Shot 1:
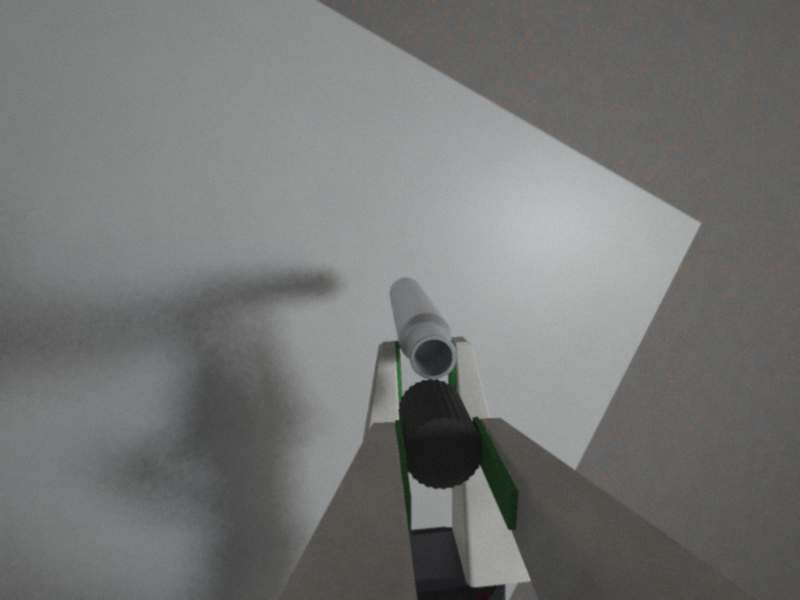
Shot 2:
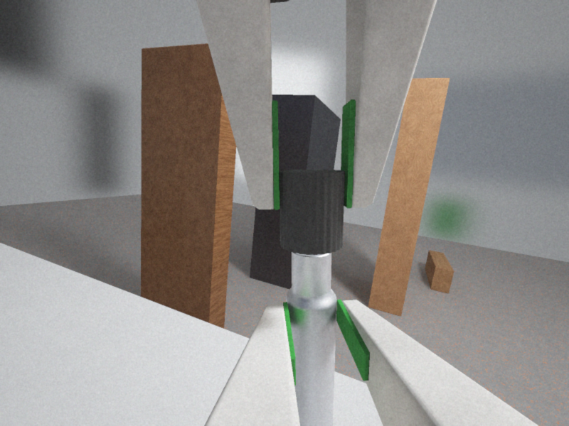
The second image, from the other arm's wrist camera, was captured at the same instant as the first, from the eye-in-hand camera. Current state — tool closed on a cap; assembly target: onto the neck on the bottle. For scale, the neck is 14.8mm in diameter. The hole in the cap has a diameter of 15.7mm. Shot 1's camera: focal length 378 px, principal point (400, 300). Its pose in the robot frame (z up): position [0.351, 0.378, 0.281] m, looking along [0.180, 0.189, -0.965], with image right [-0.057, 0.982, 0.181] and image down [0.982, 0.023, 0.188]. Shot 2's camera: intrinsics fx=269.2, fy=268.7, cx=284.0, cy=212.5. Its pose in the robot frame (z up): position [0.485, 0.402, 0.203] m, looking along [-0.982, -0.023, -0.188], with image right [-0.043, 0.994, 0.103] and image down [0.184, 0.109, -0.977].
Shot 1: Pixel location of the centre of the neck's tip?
(433, 357)
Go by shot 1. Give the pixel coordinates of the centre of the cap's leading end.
(430, 408)
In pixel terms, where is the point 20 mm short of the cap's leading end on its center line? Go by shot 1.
(441, 447)
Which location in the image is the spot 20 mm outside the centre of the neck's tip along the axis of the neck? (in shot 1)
(445, 385)
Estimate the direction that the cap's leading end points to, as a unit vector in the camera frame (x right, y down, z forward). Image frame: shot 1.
[-0.07, -0.21, 0.98]
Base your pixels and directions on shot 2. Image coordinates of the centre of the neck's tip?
(311, 249)
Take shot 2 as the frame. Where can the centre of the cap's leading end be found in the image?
(311, 243)
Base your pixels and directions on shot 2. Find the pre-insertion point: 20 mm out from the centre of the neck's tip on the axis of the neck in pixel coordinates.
(311, 196)
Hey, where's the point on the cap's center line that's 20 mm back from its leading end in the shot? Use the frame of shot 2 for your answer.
(311, 180)
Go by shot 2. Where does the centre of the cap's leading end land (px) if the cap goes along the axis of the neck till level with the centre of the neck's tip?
(310, 263)
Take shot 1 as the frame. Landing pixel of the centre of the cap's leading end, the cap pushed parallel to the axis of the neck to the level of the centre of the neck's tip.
(427, 398)
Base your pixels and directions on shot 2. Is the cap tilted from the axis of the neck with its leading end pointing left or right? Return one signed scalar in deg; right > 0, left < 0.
0.0
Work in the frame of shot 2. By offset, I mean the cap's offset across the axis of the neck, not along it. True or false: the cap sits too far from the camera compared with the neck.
False
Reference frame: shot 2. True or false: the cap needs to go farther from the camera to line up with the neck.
True
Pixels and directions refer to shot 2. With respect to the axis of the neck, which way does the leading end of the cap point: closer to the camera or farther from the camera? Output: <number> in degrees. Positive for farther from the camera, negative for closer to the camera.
0.0
